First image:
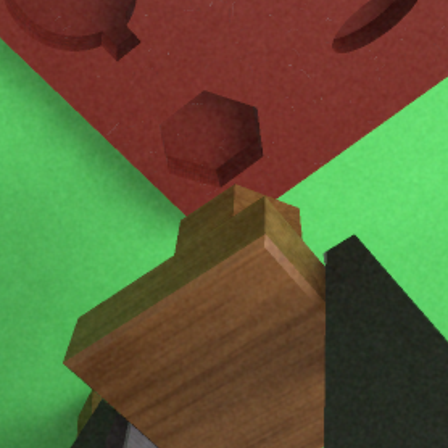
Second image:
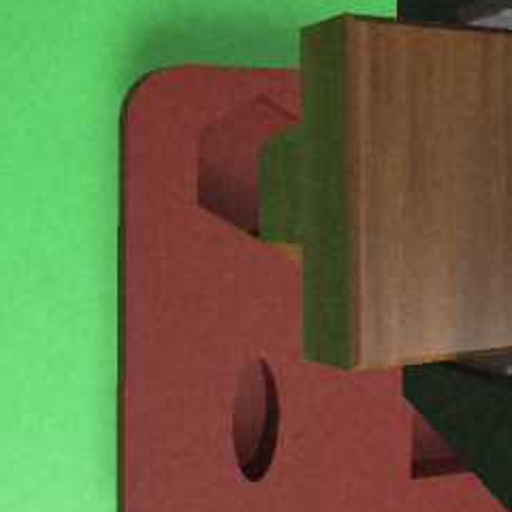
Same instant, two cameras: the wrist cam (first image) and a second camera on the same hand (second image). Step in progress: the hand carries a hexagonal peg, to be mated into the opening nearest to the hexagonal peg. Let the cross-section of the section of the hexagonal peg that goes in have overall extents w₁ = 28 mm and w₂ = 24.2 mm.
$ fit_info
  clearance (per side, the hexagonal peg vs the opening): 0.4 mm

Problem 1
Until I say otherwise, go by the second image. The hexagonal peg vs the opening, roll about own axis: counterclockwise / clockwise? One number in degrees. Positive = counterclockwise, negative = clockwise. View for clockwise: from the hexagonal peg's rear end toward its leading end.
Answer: 0.0
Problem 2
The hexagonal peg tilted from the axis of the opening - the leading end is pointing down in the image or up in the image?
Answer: Down
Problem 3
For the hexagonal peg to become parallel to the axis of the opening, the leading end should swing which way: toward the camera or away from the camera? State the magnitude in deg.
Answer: Away, 7.3 degrees
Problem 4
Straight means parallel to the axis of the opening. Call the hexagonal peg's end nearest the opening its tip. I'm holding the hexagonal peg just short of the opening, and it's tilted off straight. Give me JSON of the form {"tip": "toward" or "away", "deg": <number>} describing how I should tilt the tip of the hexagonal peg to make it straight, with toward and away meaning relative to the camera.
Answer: {"tip": "away", "deg": 7.3}
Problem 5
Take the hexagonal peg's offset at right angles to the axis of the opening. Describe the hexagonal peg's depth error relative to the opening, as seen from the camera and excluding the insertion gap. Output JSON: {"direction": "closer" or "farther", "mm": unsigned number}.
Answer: {"direction": "closer", "mm": 1}
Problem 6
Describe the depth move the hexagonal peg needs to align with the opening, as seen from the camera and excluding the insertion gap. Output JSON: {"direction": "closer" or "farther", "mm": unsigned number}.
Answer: {"direction": "farther", "mm": 1}
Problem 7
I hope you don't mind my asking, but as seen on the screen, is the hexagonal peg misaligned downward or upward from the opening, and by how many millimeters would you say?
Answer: Downward, 1 mm
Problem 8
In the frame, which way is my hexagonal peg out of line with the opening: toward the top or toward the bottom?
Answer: bottom
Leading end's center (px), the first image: (244, 243)
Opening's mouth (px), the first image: (212, 141)
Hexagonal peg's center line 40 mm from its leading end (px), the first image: (239, 380)
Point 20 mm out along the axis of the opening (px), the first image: (222, 181)
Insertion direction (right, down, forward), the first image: [-0.16, -0.51, 0.85]
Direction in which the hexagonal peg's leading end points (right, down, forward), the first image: [0.00, -0.46, 0.89]
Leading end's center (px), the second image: (330, 192)
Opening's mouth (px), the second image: (260, 167)
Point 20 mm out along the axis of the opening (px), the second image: (290, 174)
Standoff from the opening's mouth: 45 mm
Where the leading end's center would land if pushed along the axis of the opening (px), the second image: (254, 172)
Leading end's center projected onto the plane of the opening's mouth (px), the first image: (218, 141)
